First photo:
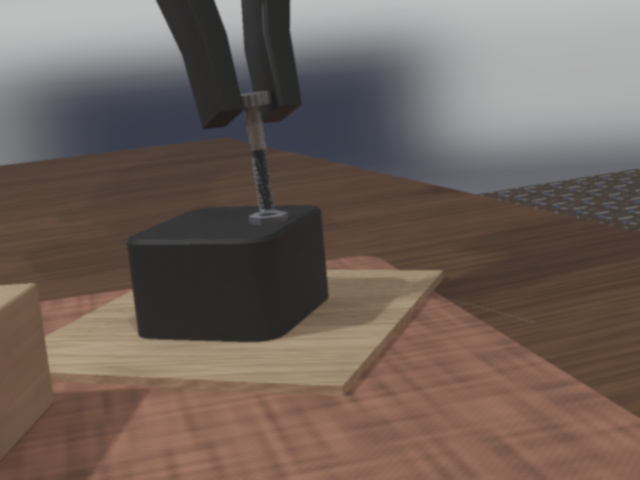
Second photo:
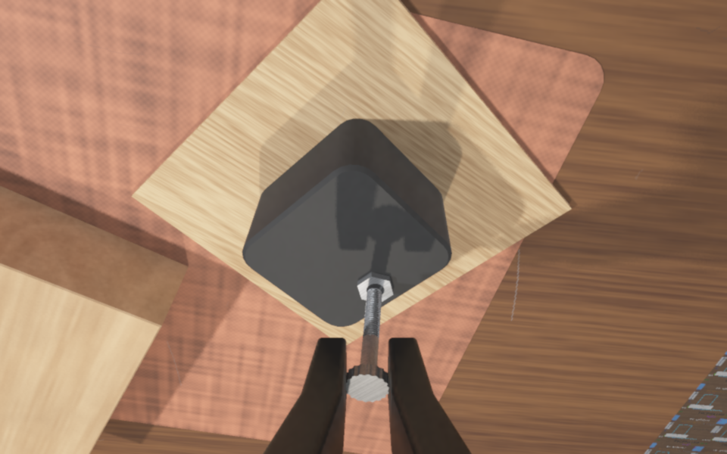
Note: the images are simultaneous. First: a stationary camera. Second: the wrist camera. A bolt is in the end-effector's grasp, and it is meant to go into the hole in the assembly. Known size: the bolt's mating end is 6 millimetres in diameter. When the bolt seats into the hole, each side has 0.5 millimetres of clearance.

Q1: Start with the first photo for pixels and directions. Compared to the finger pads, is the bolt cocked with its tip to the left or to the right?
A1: Right

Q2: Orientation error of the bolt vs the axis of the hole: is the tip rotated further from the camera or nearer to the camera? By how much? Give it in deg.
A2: 0.8° further

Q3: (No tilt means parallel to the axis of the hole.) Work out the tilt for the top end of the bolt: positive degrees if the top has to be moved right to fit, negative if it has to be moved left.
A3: +2.5°

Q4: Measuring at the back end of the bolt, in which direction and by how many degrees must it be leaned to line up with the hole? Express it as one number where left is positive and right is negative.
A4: -2.5°

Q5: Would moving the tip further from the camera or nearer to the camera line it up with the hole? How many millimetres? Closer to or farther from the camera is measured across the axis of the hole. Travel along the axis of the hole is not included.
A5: 0.2 mm further
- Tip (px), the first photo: [267, 210]
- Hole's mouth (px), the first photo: [268, 214]
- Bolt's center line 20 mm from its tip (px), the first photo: [259, 157]
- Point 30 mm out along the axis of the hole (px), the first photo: [260, 134]
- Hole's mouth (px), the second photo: [375, 290]
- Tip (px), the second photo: [374, 293]
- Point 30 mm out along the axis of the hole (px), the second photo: [374, 351]
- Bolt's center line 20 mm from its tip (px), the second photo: [371, 332]
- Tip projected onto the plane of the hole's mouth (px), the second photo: [374, 290]
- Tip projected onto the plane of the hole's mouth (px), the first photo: [267, 214]
